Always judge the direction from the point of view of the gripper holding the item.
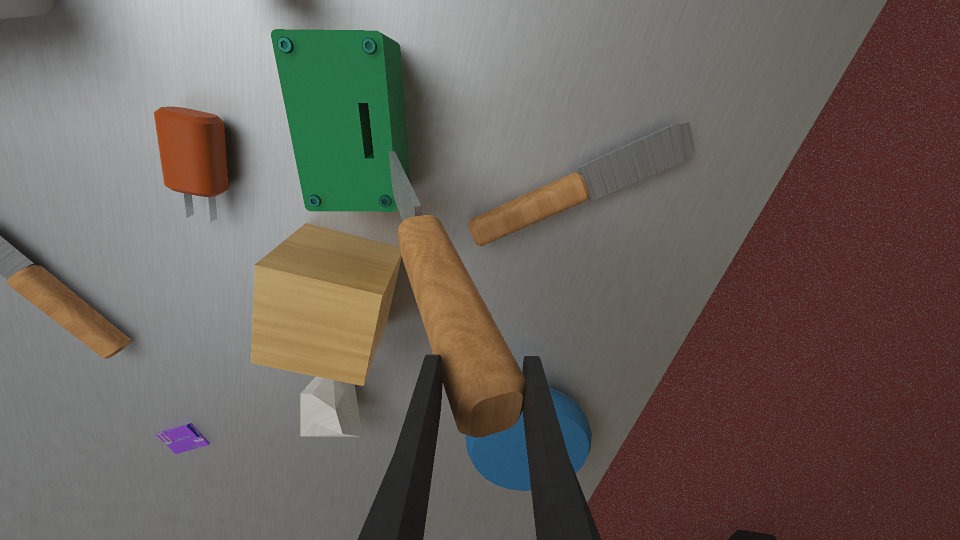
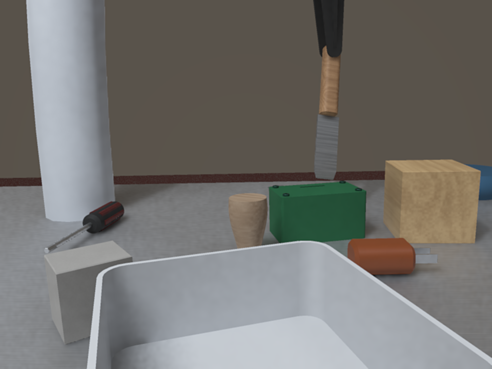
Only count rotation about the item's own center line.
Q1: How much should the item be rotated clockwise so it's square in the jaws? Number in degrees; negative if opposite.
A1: -2
